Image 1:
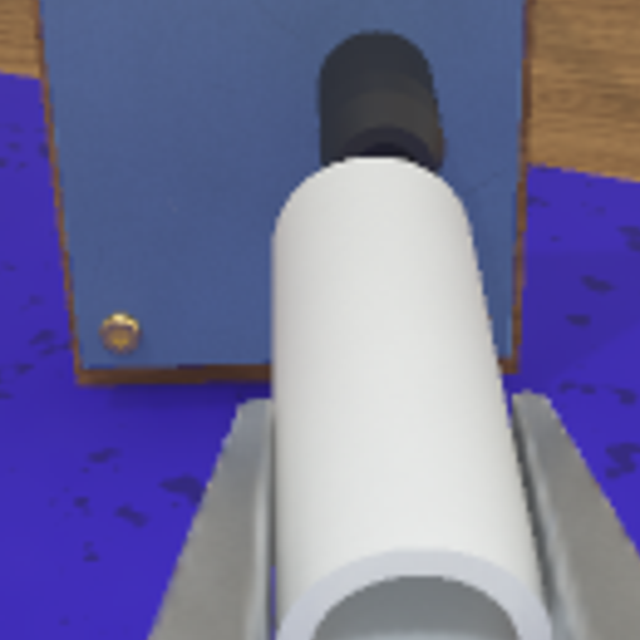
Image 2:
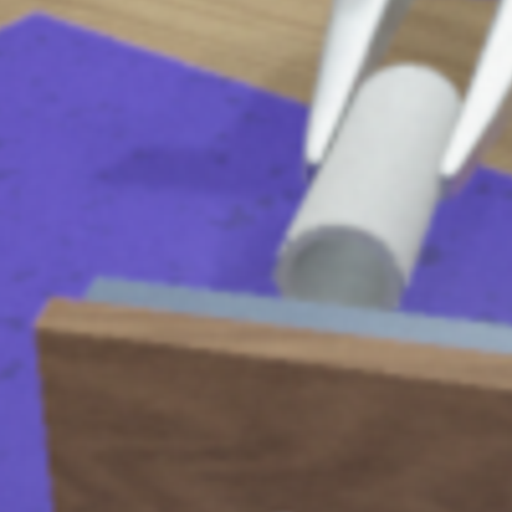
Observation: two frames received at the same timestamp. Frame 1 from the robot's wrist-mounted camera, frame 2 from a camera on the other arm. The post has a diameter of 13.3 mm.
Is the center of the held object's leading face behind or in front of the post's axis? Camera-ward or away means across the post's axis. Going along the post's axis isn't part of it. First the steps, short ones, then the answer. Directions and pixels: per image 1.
Image 1: leading end at (372, 244), post at (385, 173)
Image 2: leading end at (337, 281), post at (288, 370)
Let g be the gap along the axis, d the offset away from image 1's camera, and s the offset to the right in image 1
s ≈ -1.9 mm
In image 1 it looks 6.3 mm out along the axis: 0.41 g + 0.91 d + 0.01 s = 6.3
In image 2 it looks 14.0 mm out along the axis: 0.6 g - 0.78 d - 0.18 s = 14.0
Solving: g = 20.0 mm, d = -2.1 mm
=> in front

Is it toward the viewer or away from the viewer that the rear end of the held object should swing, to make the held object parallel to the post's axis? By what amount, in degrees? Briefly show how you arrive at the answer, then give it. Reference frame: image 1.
If it were straight, the held object would be seen about 27° from end-on
It's seen about 29° from end-on
Its rear end leans 29 - 27 = 2° away from the viewer, so its leading end points toward the viewer
=> 2 degrees toward

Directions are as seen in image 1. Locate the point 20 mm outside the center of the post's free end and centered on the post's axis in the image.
(394, 262)

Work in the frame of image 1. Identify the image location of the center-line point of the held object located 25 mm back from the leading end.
(387, 397)

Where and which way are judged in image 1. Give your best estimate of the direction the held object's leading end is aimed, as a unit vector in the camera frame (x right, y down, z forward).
[-0.04, -0.56, 0.83]

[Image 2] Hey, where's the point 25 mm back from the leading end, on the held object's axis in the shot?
(371, 200)

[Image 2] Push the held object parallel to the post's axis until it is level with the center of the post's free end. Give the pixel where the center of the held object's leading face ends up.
(304, 360)

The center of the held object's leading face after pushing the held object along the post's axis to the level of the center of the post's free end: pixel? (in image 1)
(364, 156)

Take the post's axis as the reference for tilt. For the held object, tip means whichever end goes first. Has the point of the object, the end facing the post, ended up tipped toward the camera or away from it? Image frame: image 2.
Toward the camera
